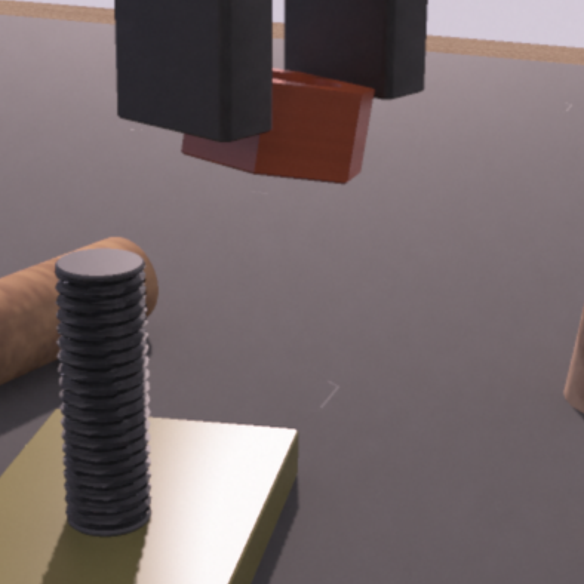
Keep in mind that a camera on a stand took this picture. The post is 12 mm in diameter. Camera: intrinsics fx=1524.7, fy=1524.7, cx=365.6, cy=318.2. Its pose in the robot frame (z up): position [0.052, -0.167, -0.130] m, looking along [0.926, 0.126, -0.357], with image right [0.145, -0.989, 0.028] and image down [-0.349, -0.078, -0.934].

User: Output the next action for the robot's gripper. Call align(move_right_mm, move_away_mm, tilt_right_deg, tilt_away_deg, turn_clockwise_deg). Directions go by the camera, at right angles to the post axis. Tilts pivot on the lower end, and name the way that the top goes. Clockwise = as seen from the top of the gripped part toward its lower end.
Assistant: align(-21.1, 18.3, -9, -7, 0)
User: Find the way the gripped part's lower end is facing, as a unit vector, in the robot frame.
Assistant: [-0.16, 0.12, -0.98]
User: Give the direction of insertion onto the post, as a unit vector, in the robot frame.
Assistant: [0.00, 0.00, -1.00]
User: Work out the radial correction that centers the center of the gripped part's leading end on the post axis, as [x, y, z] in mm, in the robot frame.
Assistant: [12.2, 25.2, 0.0]
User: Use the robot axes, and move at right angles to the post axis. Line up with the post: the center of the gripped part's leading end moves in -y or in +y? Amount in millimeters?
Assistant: +y, 25 mm
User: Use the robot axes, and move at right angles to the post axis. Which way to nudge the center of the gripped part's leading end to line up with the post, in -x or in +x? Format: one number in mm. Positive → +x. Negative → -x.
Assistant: 12
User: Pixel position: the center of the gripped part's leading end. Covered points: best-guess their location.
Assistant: (272, 164)
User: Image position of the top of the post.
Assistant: (99, 261)
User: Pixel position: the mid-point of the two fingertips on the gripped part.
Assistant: (278, 103)
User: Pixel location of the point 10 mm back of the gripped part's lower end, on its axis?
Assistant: (286, 78)
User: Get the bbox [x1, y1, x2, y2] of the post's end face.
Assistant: [54, 247, 144, 276]
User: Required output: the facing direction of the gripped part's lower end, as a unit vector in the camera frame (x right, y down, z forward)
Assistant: [-0.17, 0.96, 0.22]
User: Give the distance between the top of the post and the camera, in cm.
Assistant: 20.0 cm
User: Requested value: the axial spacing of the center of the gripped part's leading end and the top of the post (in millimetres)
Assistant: 18 mm
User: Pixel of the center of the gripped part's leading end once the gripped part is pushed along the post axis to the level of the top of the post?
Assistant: (271, 309)
